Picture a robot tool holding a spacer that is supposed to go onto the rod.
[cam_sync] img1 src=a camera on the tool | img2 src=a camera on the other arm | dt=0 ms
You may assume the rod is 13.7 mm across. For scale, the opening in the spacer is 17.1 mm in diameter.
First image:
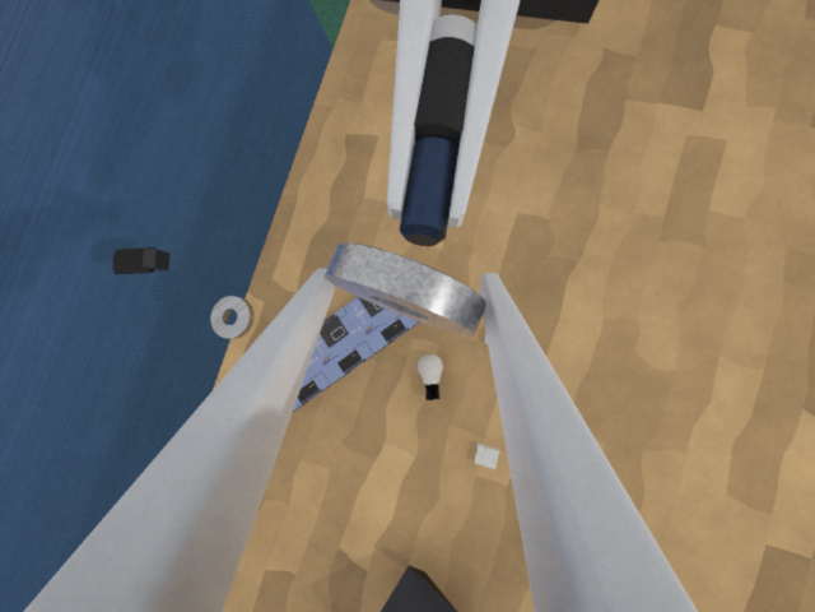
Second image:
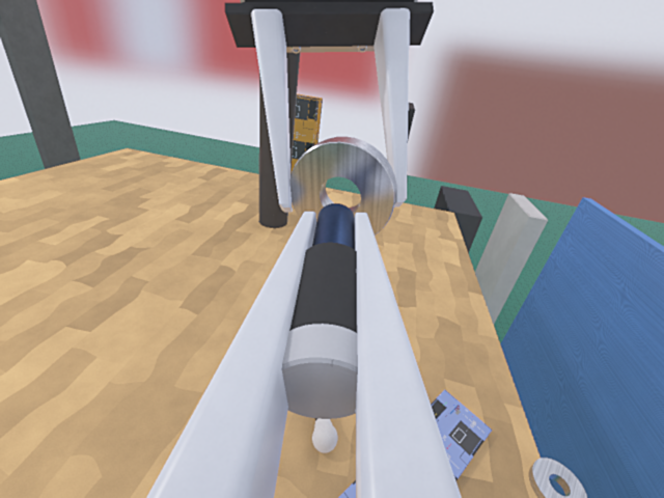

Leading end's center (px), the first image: (411, 277)
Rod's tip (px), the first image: (421, 240)
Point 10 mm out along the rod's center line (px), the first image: (415, 273)
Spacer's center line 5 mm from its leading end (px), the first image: (404, 294)
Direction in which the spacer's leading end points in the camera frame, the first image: [0.36, -0.92, 0.13]
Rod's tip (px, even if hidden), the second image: (336, 217)
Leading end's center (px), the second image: (339, 197)
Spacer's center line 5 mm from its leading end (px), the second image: (342, 192)
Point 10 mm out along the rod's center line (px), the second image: (337, 204)
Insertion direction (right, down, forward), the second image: [-0.04, 0.57, -0.82]
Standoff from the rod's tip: 11.9 mm
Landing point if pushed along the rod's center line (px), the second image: (338, 211)
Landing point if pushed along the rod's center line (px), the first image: (418, 237)

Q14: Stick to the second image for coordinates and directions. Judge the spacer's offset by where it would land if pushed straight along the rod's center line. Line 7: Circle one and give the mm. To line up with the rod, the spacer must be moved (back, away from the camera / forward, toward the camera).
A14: Back, away from the camera, 2.2 mm

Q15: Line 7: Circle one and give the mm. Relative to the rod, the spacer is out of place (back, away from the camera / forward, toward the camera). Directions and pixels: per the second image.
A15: Forward, toward the camera, 2.2 mm

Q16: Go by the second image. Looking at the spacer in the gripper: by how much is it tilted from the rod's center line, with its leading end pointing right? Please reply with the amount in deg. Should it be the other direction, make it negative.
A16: -12

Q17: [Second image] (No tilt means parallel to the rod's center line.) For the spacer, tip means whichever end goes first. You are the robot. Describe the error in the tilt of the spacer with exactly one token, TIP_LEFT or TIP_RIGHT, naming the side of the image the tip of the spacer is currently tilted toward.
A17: TIP_LEFT

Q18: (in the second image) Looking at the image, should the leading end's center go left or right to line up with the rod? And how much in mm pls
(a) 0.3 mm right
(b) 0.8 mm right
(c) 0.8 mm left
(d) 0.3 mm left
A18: c

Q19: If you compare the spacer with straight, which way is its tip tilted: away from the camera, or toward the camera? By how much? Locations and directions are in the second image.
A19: Toward the camera, 2 degrees

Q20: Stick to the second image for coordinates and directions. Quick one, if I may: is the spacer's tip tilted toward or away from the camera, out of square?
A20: Toward

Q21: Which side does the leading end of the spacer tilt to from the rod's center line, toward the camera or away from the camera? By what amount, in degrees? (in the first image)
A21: Toward, 4°

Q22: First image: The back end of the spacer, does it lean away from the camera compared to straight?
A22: Yes
